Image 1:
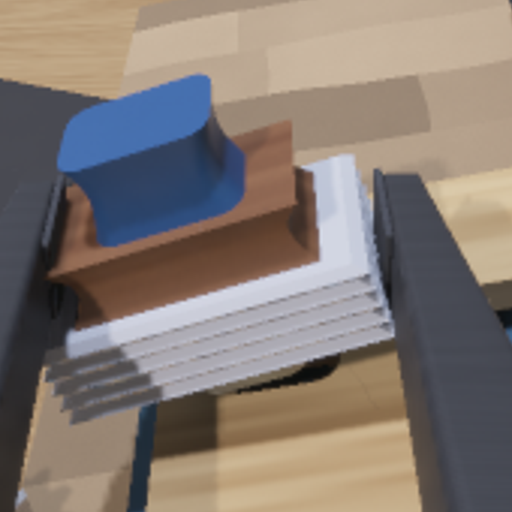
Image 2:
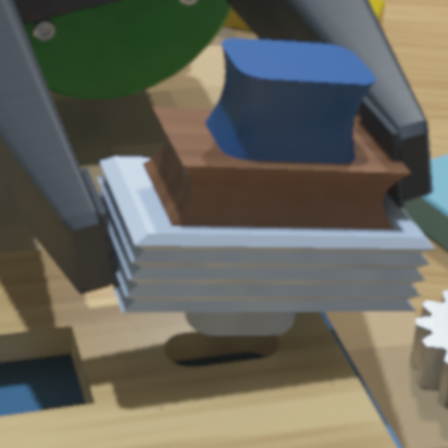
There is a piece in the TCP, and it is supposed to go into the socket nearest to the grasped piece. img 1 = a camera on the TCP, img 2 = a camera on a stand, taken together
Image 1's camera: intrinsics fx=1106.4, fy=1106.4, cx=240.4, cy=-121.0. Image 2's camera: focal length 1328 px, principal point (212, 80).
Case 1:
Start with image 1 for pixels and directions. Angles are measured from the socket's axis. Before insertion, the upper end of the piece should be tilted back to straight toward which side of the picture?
Right

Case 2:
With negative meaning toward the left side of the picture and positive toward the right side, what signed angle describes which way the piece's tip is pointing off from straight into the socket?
+8°

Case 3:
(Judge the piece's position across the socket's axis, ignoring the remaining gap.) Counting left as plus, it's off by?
3.6 mm

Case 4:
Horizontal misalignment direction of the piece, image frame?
left

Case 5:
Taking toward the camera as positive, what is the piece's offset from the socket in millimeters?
1.3 mm
